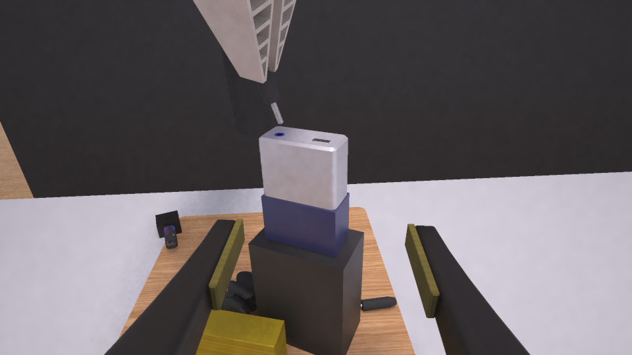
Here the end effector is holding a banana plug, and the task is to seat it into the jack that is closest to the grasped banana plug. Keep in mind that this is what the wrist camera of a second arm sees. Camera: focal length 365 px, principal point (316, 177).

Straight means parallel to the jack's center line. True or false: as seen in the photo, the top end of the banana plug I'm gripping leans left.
True

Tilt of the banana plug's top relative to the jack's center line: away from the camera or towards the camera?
Towards

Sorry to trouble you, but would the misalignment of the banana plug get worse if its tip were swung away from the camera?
Yes
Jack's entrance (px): (279, 134)
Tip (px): (281, 122)
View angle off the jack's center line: 69 deg
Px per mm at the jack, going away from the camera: 0.5
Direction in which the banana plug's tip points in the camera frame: [0.27, 0.76, 0.60]
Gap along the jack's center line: 8.8 mm
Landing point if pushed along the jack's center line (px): (281, 134)
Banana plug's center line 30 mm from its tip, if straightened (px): (278, 79)
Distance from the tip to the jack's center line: 1.9 mm
